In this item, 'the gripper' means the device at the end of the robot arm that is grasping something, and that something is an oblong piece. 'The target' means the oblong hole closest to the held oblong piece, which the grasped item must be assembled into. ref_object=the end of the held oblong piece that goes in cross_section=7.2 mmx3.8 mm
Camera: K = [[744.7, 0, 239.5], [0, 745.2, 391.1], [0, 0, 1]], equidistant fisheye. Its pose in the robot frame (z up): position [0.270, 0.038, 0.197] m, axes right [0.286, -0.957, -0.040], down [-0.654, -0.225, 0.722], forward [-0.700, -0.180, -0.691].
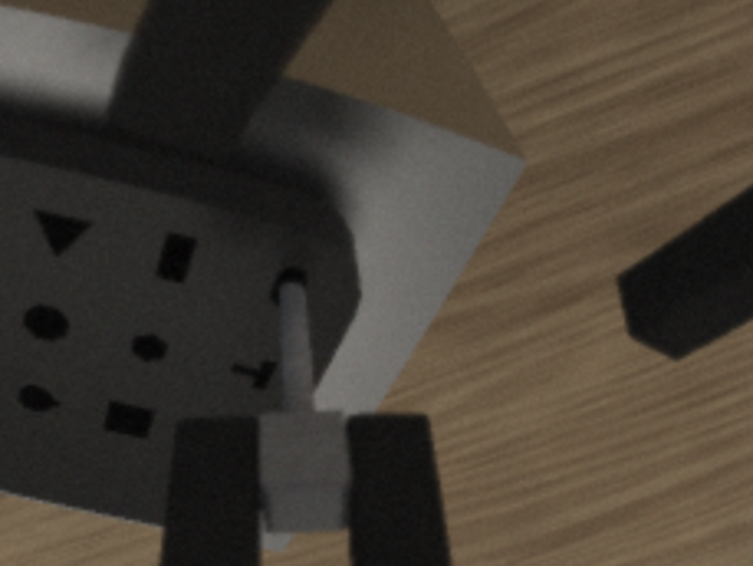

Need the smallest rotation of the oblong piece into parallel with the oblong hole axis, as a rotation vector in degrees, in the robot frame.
[-2, -1, 0]

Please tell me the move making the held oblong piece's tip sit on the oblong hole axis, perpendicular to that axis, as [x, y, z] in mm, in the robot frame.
[2.2, 1.3, 0.0]

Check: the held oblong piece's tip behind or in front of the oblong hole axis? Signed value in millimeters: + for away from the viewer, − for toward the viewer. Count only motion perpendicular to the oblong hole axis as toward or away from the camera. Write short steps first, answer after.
Tip at (292, 301), oblong hole at (288, 287)
Gap along the axis ≈ 0.2 mm
Pushed straight in, it lands at (292, 300)
Its miss has a component of 12.7 px away from the viewer
Scale that way ≈ 5.16 px/mm
Offset = 12.7 / 5.16 = 2.5 mm
Answer: +2.5

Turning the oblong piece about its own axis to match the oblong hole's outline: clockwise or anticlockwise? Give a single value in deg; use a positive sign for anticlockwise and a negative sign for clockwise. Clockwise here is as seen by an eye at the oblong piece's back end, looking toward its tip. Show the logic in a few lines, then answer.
Across its tip, its midline runs from (279, 302) to (304, 300)
Matched to the oblong hole, that would run from (280, 298) to (304, 304)
So it's rolled about 21° anticlockwise
Answer: -21

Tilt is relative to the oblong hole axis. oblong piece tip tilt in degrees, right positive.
-2
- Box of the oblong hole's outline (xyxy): [271, 268, 306, 306]
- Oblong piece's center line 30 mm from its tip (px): (302, 455)
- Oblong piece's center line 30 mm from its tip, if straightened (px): (294, 456)
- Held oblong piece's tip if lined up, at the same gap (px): (288, 288)
